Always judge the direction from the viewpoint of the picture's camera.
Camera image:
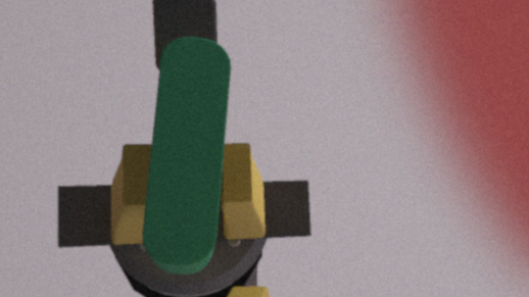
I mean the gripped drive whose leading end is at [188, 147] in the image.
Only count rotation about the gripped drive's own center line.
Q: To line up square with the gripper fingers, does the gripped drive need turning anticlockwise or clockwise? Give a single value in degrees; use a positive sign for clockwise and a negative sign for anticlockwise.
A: -6
